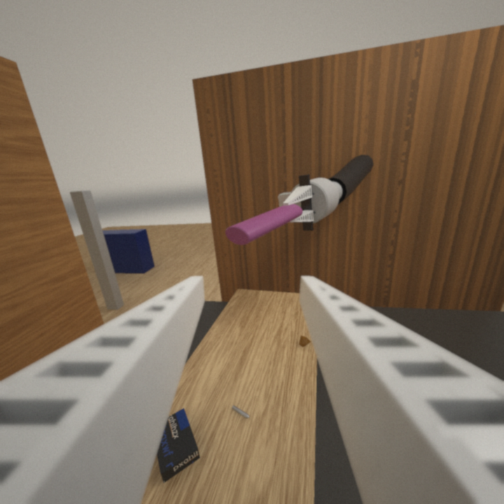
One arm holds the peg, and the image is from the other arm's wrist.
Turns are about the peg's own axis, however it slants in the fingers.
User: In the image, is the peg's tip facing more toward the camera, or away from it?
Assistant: toward

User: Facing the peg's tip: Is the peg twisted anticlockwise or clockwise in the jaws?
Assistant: clockwise

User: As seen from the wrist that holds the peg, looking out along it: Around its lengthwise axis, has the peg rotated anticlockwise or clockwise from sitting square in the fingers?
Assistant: anticlockwise

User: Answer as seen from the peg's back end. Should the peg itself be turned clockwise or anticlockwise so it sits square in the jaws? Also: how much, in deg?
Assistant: 10° clockwise

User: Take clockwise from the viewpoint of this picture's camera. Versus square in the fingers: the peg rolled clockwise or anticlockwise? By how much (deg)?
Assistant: 10° clockwise
